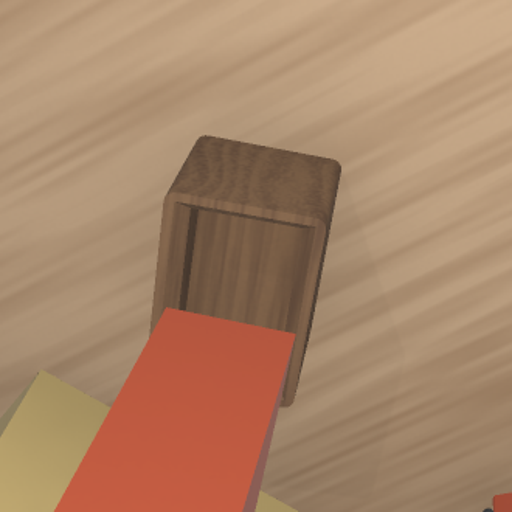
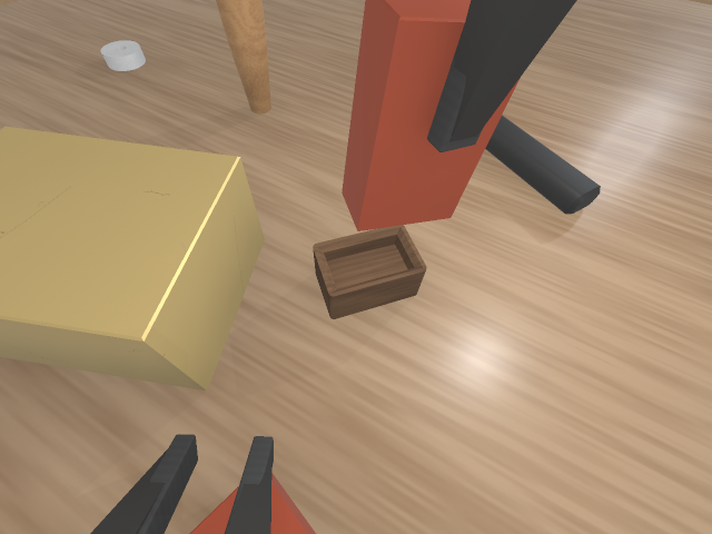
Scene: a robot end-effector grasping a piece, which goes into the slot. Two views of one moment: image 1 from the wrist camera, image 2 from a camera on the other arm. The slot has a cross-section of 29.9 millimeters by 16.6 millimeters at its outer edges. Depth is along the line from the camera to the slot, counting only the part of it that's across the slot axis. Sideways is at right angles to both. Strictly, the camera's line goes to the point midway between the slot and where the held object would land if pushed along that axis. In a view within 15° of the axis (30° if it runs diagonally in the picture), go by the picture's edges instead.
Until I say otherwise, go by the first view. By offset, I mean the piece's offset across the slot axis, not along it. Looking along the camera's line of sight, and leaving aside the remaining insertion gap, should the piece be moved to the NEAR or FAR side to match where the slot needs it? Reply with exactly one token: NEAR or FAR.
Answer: FAR
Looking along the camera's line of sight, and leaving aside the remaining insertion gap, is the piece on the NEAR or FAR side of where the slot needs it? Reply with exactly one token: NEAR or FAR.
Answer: NEAR
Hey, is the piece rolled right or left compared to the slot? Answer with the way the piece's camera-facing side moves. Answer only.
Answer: right
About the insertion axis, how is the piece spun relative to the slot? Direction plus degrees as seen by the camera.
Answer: CW 2°
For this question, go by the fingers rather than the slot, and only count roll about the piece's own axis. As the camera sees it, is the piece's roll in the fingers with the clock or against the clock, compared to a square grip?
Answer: with the clock
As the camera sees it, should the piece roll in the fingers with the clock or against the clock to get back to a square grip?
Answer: against the clock
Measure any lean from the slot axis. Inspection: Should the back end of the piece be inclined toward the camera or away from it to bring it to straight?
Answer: The back end should be inclined 5° away from the camera.
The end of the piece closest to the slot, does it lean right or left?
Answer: It leans right.
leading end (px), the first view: (212, 416)
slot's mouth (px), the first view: (232, 306)
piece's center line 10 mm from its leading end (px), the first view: (190, 471)
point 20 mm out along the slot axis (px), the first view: (198, 398)
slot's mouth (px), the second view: (369, 257)
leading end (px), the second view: (395, 206)
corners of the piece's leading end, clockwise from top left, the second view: (341, 193), (428, 184), (450, 218), (357, 232)
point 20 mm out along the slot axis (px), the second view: (373, 220)
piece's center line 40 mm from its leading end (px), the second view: (440, 59)
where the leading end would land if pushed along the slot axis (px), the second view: (385, 260)
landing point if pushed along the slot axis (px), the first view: (257, 283)
